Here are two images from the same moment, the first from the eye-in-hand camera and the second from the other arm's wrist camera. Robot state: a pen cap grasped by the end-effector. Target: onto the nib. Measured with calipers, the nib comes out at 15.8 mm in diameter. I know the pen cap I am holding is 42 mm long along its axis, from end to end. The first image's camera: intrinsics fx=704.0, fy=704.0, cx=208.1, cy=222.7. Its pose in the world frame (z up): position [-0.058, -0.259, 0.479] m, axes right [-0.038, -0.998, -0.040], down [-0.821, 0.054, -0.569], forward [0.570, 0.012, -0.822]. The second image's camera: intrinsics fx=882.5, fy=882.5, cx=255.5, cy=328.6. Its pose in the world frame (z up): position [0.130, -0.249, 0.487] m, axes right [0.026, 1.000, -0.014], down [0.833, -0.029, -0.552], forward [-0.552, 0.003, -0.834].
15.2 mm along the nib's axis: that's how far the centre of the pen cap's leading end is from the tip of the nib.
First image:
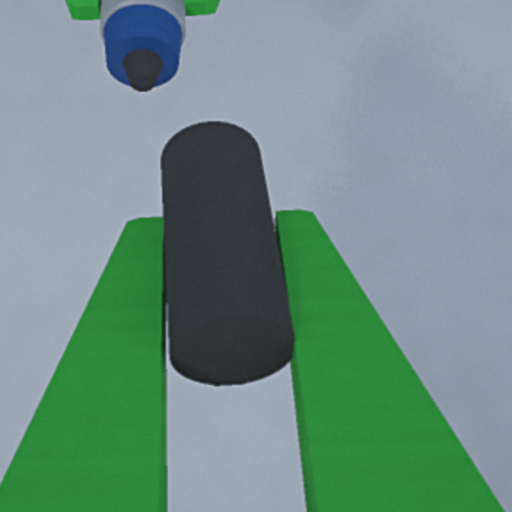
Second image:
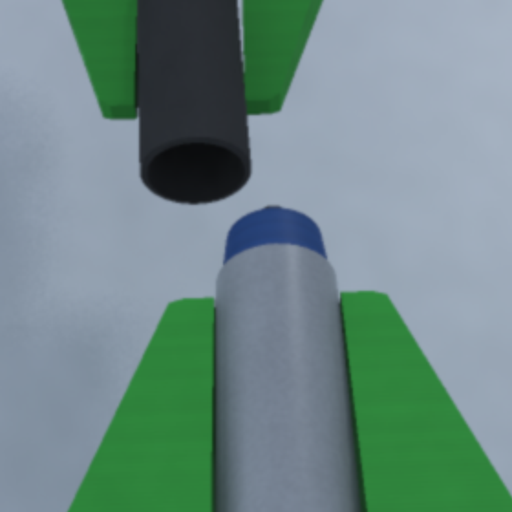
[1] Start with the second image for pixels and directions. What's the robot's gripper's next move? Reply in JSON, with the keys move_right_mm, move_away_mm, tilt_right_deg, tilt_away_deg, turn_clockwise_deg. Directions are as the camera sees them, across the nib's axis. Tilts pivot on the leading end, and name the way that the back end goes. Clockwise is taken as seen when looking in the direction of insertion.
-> {"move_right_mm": 12.1, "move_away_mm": -5.2, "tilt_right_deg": 3, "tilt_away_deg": 11, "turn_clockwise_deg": 0}
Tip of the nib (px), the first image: (142, 83)
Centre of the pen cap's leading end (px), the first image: (210, 159)
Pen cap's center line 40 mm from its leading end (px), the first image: (231, 342)
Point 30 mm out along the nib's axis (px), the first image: (141, 217)
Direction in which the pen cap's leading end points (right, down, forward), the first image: [-0.08, -0.74, 0.67]
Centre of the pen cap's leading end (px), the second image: (196, 173)
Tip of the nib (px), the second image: (272, 216)
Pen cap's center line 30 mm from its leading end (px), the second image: (189, 38)
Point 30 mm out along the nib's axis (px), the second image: (266, 91)
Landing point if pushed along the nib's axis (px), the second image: (194, 240)
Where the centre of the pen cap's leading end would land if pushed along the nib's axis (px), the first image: (207, 97)
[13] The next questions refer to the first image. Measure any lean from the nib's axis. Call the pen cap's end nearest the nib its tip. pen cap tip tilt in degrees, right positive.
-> -2
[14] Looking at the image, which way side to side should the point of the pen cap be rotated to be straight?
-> Right
